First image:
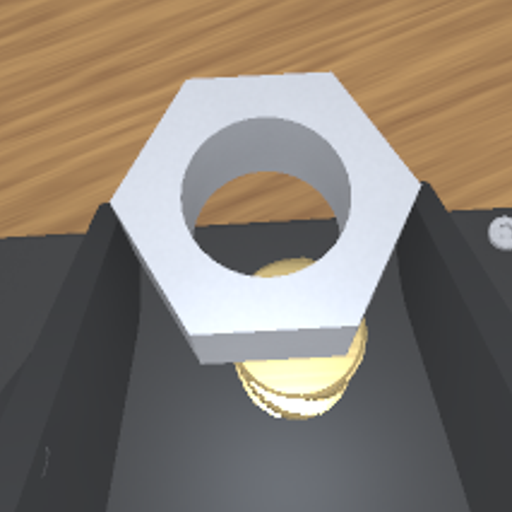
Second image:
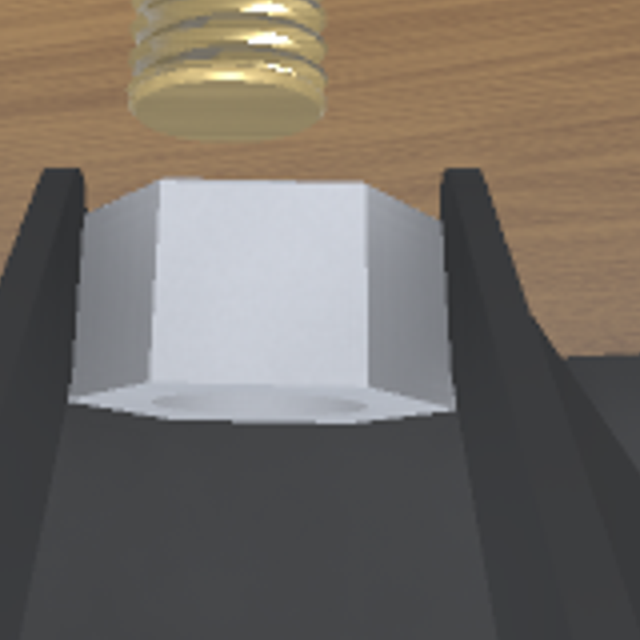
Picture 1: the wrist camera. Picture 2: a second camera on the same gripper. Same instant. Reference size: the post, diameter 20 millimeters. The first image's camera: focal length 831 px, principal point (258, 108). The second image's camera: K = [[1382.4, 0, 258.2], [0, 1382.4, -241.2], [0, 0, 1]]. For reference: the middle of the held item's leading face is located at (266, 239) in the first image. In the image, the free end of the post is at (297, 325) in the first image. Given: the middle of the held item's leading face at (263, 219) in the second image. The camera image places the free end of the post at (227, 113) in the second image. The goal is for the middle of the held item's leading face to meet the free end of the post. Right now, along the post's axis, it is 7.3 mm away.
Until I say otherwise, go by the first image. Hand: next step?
Swing the held item's tail end 2.7 degrees down in the image, pivoting on its leading end. Move the held item 4.1 mm right and 10.2 mm down in the image. Then push it straight on.
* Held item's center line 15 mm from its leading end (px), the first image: (266, 199)
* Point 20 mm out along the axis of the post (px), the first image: (299, 294)
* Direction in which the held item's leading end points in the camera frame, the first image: [0.01, 0.46, 0.89]
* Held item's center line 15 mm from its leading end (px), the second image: (260, 381)
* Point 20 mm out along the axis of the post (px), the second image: (223, 332)
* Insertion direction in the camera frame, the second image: [0.01, -0.84, 0.55]
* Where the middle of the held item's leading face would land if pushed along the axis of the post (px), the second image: (263, 147)
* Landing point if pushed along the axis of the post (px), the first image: (267, 253)
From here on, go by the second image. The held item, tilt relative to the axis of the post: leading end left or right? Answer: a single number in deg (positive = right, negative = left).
0.9
